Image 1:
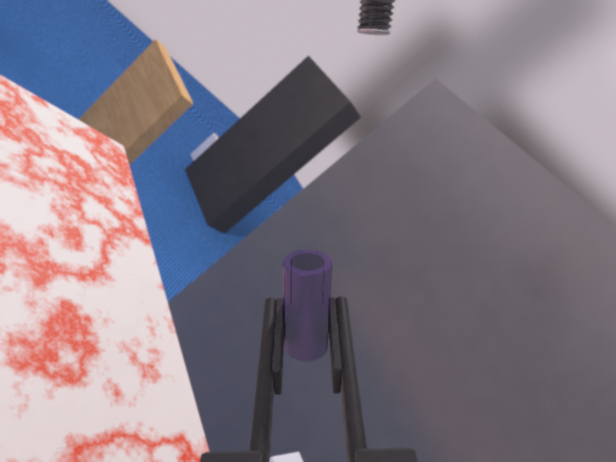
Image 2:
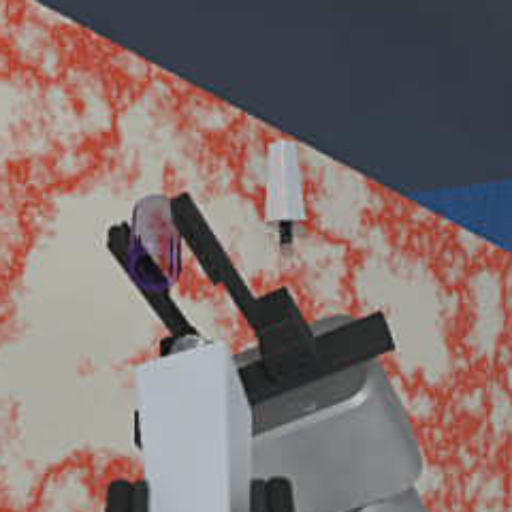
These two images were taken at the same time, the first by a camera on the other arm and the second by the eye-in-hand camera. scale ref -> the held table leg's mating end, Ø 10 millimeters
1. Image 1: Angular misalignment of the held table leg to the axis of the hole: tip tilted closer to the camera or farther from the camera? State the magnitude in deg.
Closer, 5 degrees
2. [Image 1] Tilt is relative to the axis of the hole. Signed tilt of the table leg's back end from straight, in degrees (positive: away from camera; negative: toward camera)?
+5°
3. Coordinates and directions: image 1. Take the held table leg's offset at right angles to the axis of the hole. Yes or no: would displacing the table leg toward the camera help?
Yes
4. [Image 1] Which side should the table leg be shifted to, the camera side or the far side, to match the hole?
The camera side, 11.6 mm.
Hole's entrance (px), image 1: (307, 261)
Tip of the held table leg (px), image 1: (373, 33)
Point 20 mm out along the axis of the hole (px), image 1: (308, 207)
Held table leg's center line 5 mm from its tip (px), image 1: (375, 13)
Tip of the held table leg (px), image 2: (192, 353)
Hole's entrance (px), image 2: (153, 268)
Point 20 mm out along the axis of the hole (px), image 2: (151, 303)
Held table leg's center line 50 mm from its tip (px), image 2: (198, 491)
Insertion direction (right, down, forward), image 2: [-0.03, -0.52, 0.85]
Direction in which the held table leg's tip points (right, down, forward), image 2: [-0.04, -0.43, 0.90]
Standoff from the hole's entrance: 69.9 mm
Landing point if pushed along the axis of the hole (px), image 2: (190, 218)
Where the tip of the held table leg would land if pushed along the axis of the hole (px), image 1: (356, 247)
